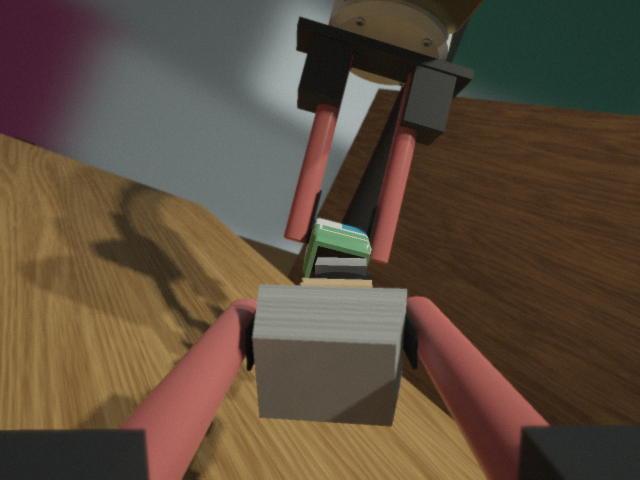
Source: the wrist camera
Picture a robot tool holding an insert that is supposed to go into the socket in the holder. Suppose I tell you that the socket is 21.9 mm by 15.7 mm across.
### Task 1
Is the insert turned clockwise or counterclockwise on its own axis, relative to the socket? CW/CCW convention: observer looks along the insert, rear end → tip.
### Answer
Counterclockwise
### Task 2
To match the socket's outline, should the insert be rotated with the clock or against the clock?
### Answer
with
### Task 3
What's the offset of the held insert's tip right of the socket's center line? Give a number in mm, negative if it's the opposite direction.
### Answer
2
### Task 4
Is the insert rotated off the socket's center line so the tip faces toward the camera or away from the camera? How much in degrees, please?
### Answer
Away, 2°
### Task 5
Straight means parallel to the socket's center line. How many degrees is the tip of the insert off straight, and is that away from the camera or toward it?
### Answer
2°, away from the camera
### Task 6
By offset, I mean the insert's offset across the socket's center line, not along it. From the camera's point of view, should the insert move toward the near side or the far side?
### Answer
Toward the far side.
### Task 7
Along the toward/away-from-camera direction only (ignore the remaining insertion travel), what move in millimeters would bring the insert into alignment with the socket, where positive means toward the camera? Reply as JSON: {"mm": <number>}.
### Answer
{"mm": -5}
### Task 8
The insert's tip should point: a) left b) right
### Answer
a
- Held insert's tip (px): (342, 272)
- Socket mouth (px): (337, 267)
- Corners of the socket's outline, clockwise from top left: (318, 245), (365, 257), (355, 288), (309, 276)
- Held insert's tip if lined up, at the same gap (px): (337, 284)
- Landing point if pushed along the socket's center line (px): (340, 255)
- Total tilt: 6°
